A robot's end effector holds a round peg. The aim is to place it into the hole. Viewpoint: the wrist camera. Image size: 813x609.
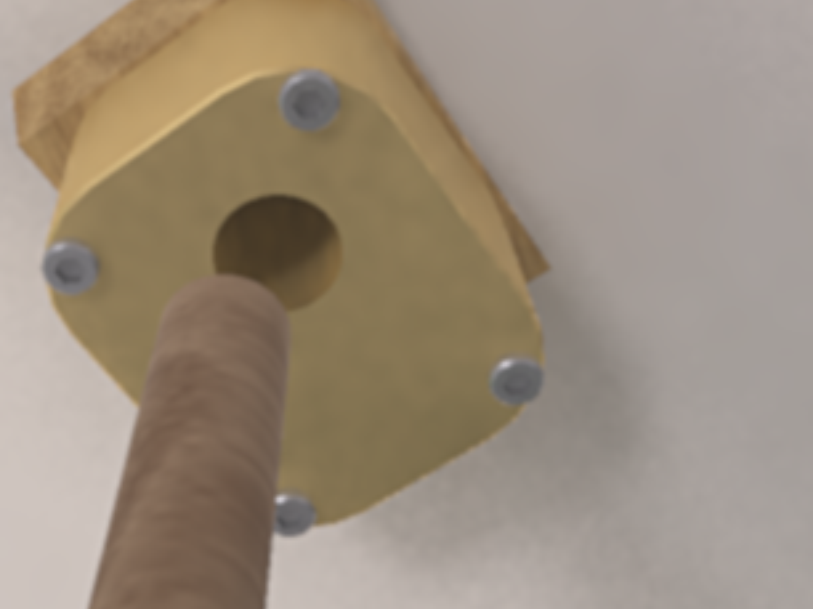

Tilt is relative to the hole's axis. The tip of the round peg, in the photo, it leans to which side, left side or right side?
right
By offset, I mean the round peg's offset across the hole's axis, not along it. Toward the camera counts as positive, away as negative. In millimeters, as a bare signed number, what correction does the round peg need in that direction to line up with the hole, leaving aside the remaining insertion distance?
-7.3
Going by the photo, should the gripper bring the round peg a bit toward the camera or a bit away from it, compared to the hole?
A bit away from the camera, 7.3 mm.
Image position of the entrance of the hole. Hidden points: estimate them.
[277, 254]
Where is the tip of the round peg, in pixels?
[225, 333]
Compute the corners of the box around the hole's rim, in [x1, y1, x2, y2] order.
[212, 194, 343, 312]
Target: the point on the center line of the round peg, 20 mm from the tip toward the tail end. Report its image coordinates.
[200, 477]
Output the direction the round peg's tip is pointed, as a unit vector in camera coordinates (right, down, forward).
[0.07, -0.52, 0.85]
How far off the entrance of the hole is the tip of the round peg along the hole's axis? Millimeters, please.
29.3 mm
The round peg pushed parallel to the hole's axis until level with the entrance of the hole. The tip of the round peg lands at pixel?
[229, 186]
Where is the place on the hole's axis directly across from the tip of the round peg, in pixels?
[284, 411]
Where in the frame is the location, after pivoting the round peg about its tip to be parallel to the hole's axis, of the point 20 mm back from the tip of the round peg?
[221, 477]
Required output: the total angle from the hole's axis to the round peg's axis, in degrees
4
